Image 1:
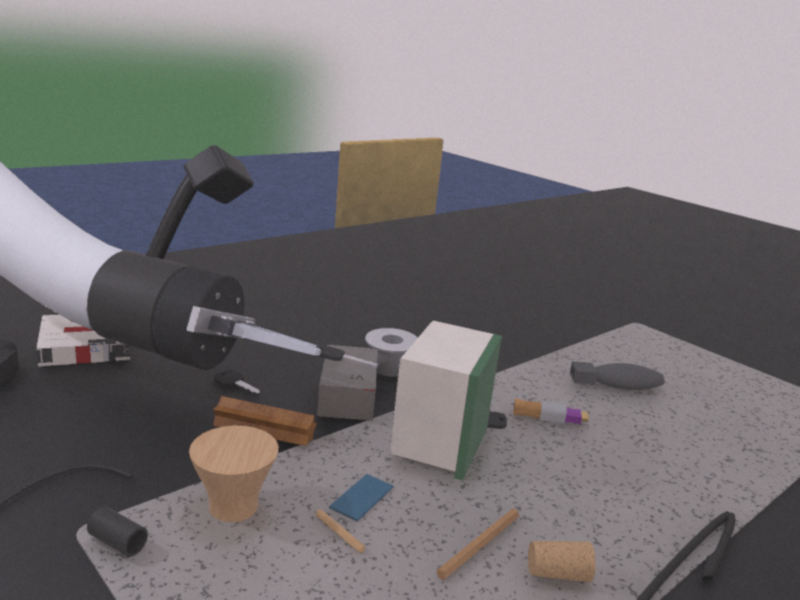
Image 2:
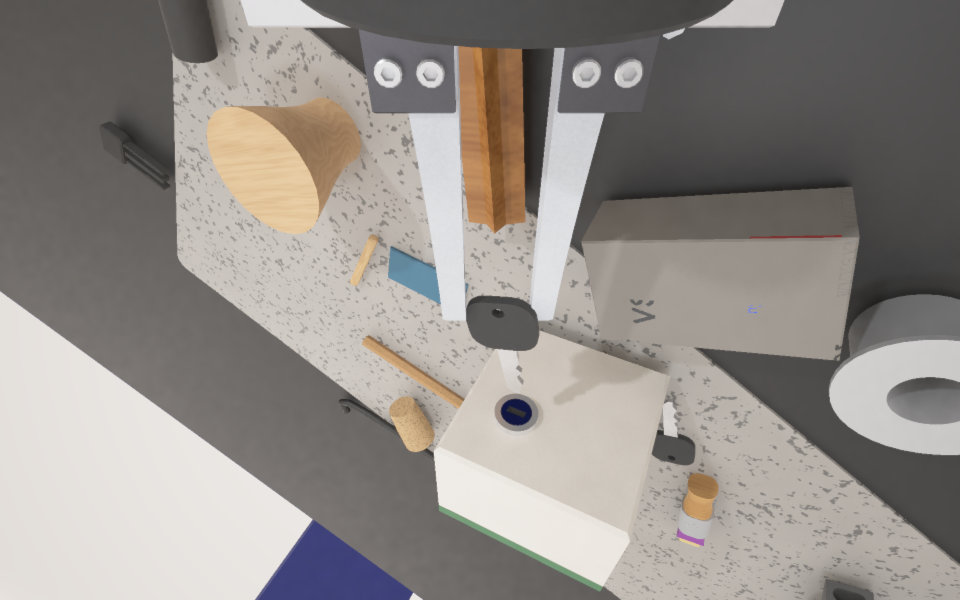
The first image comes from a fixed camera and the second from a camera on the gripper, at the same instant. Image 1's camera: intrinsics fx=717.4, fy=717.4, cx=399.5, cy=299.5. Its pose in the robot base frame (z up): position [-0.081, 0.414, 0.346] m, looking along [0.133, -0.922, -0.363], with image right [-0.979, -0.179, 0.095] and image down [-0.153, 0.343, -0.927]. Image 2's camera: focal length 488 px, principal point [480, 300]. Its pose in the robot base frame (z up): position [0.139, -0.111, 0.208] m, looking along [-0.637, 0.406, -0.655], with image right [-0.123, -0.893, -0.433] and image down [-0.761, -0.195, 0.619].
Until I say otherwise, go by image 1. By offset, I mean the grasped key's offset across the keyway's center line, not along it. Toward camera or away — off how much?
1 mm toward the camera.
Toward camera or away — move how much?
1 mm away from the camera.
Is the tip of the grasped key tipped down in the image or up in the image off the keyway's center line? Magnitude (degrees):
Down, 1.3°
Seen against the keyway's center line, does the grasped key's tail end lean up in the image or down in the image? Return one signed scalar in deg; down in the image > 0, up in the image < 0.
-1.3
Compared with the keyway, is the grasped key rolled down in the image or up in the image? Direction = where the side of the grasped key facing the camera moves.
Up
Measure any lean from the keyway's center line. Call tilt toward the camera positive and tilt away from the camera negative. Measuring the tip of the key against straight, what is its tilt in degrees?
-11.6°
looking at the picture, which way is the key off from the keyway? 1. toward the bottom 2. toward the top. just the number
2
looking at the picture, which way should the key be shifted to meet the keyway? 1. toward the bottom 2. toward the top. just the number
1
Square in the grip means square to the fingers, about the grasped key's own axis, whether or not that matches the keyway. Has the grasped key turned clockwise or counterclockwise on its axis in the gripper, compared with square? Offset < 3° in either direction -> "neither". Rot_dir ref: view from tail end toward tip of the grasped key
Clockwise
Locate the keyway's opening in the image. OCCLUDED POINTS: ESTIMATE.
[402, 378]
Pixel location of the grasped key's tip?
[377, 365]
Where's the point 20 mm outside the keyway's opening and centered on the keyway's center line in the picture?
[376, 371]
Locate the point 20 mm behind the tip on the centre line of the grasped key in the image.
[351, 358]
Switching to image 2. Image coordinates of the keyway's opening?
[516, 411]
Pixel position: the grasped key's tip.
[517, 390]
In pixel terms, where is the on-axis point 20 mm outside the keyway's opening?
[520, 381]
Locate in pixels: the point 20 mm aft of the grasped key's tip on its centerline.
[510, 357]
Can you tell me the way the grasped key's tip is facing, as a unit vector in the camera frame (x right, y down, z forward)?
[0.18, 0.69, 0.70]
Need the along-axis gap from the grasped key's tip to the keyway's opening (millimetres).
20 mm
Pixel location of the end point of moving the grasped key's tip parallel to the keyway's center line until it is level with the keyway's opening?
[513, 421]
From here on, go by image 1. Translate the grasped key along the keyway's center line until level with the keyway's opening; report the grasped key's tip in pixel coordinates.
[403, 372]
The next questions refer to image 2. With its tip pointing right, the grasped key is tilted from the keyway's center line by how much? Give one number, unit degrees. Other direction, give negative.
11.1
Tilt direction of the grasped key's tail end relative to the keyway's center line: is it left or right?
Left
